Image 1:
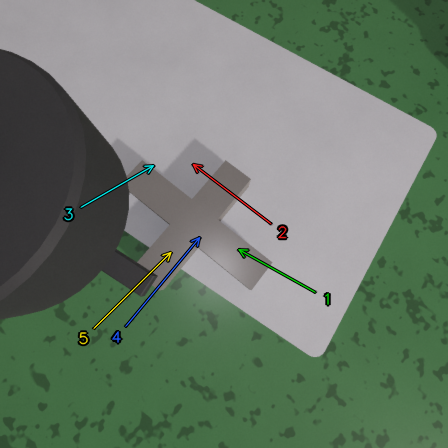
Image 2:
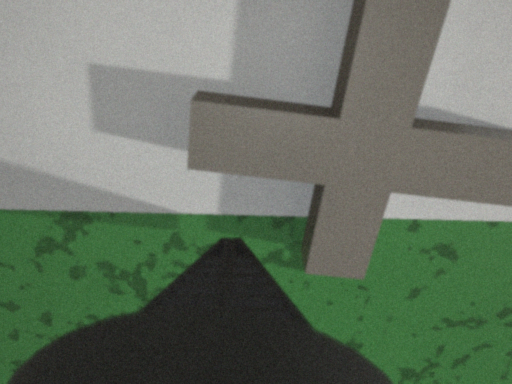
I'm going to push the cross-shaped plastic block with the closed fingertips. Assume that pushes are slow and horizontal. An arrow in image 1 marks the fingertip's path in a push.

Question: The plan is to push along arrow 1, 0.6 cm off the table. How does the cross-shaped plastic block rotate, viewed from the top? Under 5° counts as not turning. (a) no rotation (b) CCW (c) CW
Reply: a
